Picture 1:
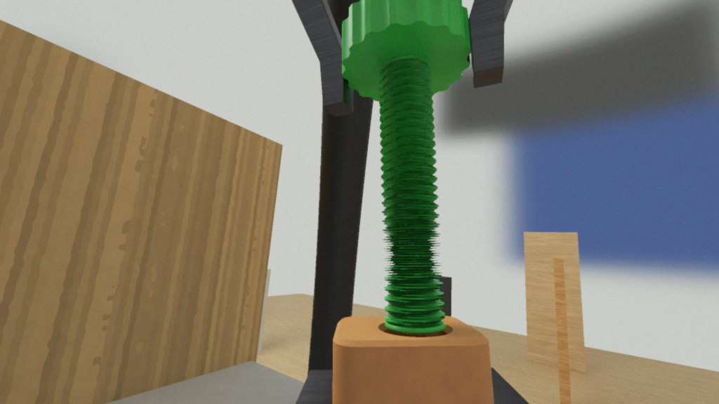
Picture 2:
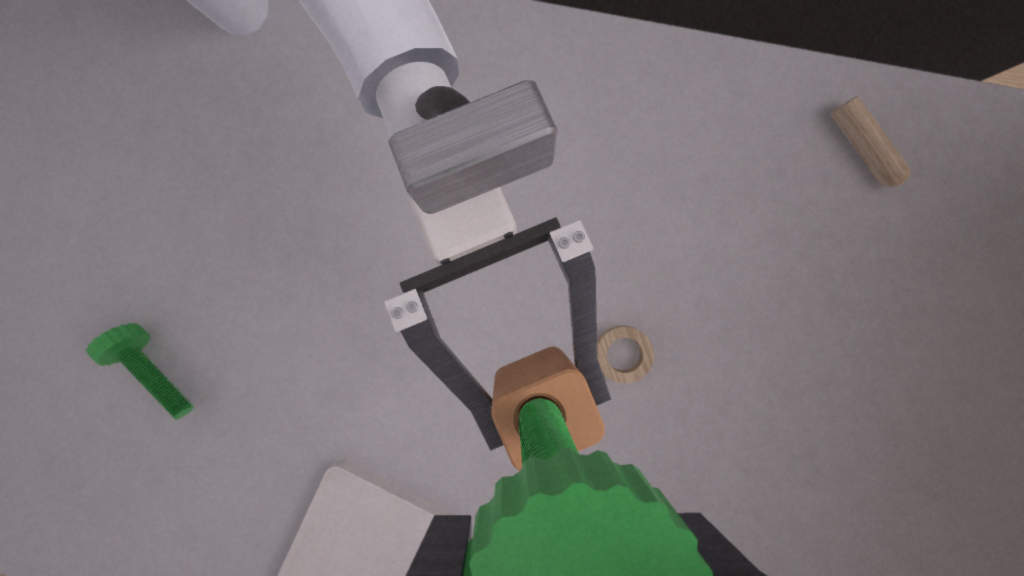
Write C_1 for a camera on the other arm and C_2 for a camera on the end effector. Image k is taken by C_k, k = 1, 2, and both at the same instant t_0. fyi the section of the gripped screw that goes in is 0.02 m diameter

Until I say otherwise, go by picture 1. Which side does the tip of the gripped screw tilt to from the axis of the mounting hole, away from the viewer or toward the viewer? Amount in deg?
0°
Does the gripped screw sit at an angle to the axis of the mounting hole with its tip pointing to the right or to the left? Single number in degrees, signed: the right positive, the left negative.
0
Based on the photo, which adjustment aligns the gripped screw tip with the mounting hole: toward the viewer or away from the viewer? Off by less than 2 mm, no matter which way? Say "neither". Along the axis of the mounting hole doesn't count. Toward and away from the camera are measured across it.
neither
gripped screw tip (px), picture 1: (414, 326)
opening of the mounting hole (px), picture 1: (414, 327)
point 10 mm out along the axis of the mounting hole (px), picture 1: (413, 295)
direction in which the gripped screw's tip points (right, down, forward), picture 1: [0.01, 0.98, -0.18]
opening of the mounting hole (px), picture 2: (539, 419)
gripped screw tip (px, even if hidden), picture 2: (539, 419)
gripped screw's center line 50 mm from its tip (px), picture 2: (552, 470)
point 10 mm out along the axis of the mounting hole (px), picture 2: (541, 427)
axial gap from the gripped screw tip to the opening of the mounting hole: 0 mm
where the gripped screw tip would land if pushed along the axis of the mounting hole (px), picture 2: (539, 419)
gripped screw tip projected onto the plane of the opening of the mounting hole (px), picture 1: (414, 327)
